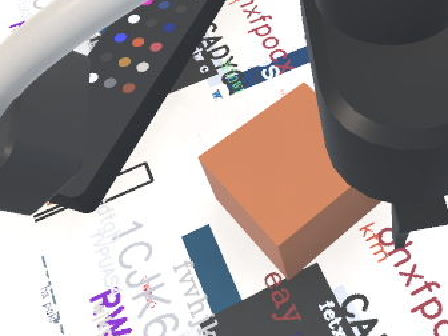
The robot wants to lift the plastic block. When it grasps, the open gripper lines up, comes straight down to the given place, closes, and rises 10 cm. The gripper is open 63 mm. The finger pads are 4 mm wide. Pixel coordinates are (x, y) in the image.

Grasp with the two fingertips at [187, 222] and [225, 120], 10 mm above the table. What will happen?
The fingers miss it, and close on air.
